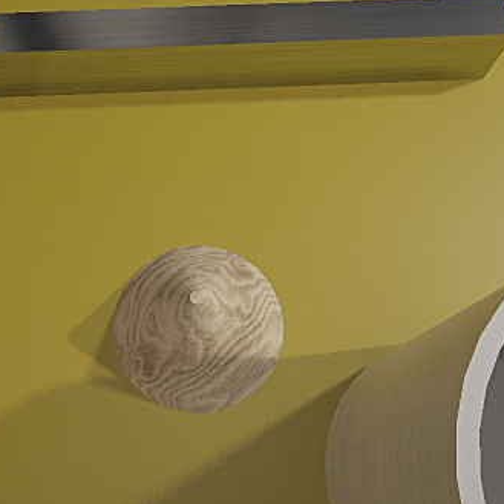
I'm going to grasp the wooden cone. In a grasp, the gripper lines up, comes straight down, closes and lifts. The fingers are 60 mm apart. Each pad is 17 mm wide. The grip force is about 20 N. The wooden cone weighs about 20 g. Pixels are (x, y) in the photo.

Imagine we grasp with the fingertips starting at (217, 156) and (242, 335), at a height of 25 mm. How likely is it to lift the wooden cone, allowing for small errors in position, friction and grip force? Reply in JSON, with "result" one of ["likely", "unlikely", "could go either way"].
{"result": "unlikely"}
